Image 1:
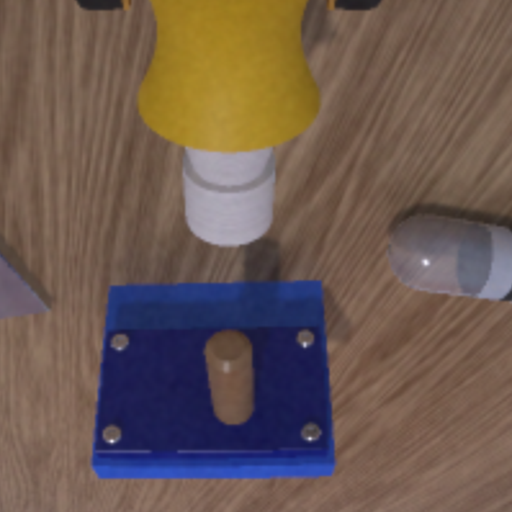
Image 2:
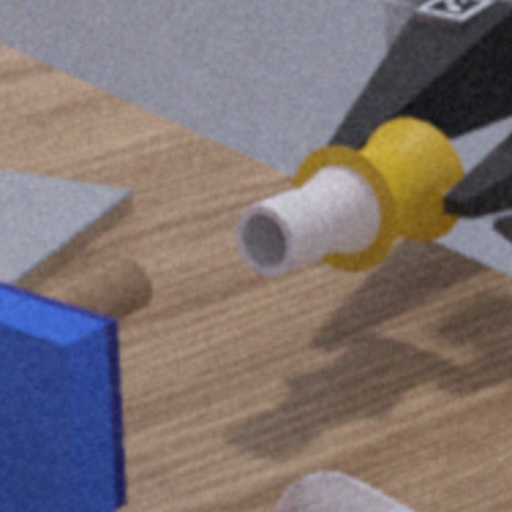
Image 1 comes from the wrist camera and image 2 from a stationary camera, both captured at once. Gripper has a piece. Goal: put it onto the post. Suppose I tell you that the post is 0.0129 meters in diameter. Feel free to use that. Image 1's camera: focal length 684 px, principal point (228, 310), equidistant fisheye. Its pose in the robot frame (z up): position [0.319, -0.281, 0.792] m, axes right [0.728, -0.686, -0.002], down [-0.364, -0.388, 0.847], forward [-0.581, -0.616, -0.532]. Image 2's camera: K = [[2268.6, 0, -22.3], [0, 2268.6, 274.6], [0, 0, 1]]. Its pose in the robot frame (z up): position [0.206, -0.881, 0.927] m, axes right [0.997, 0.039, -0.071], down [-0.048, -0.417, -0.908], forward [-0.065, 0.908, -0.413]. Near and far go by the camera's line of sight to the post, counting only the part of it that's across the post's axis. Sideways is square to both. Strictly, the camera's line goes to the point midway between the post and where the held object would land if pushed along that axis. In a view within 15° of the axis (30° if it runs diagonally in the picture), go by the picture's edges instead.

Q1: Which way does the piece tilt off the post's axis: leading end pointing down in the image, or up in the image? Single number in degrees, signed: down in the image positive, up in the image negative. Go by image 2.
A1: -4.9

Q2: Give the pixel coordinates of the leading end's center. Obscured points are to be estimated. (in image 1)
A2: (229, 214)

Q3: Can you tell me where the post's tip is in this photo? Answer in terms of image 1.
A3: (228, 346)

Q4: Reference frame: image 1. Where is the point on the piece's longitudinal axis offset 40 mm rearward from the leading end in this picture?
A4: (229, 57)

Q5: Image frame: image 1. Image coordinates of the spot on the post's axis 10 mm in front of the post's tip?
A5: (226, 327)

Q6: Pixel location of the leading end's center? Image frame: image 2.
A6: (264, 241)

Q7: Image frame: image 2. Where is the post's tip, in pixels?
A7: (136, 280)

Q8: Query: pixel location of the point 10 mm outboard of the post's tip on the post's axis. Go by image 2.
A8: (163, 265)

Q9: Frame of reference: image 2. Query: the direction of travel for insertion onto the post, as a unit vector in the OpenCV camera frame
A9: [-0.68, 0.35, -0.64]

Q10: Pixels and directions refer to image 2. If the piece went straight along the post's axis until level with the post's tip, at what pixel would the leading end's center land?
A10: (145, 308)

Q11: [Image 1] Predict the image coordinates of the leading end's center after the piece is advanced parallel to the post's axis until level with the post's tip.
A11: (236, 325)

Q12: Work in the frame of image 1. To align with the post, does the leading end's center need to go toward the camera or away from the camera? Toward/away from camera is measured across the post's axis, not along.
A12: Toward

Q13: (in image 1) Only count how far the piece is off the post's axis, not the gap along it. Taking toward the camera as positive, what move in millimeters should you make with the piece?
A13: 6.4 mm
